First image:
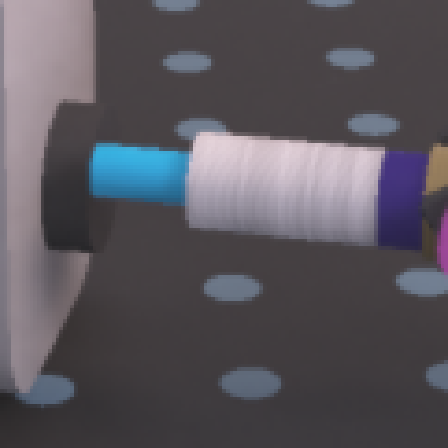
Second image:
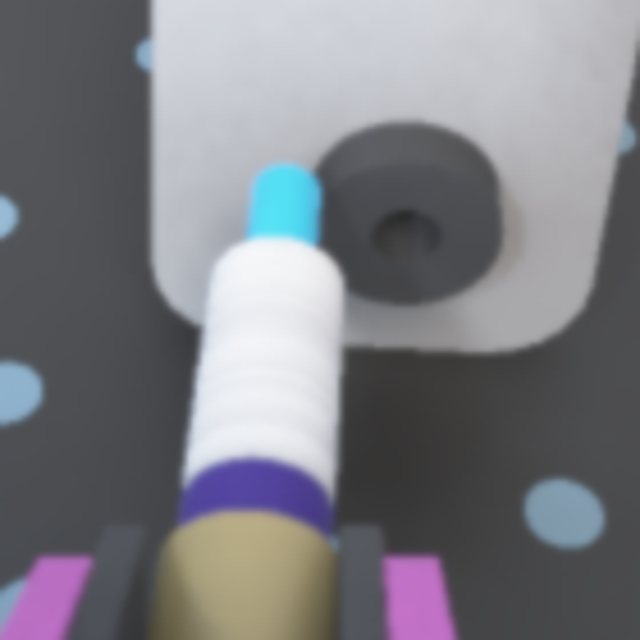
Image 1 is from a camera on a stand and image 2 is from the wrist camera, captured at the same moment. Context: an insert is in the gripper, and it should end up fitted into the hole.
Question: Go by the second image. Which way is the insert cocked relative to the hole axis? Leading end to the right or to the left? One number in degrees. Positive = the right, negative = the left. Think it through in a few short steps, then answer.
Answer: Leading end at (286, 188)
30 mm back along its center line: (249, 596)
If it were straight, that would be at (263, 596)
The difference has a component of 14.6 px to the left
At about 19.62 px/mm, that's 14.6 / 19.62 = 0.7 mm
Its tail end leans asin(0.7 / 30) = 1° that way, so its leading end points to the right
Answer: 1
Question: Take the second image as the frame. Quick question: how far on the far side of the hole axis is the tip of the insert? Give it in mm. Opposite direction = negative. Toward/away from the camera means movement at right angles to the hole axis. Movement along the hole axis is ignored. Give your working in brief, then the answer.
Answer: The second image: leading end at (286, 188), hole at (406, 236)
The first image: leading end at (96, 169), hole at (104, 179)
Let g be the gap along the axis, d the offset away from the second image's camera, and s the offset to the right in the second image
s ≈ -8.1 mm
In the second image it looks -3.2 mm out along the axis: 0.7 g + 0.71 d + 0.03 s = -3.2
In the first image it looks -0.8 mm out along the axis: 0.98 g + 0.1 d + 0.18 s = -0.8
Solving: g = 1.2 mm, d = -5.4 mm
Answer: -5.4
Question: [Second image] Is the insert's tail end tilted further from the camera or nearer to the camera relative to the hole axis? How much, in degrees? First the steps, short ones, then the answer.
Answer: If it were straight, the insert would be seen about 43° from end-on
It's seen about 43° from end-on
Its tail end leans 43 - 43 = 0°
Answer: 0 degrees
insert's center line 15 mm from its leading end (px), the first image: (269, 187)
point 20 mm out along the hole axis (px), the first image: (329, 198)
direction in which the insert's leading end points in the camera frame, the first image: [-0.97, -0.08, 0.24]
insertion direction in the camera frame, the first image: [-0.97, -0.07, 0.22]
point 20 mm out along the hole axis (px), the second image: (413, 483)
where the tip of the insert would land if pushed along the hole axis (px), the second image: (286, 176)
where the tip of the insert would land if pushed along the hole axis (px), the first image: (82, 168)
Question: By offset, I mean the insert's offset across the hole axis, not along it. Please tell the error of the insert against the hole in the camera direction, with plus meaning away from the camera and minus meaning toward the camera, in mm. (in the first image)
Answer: -9.6 mm
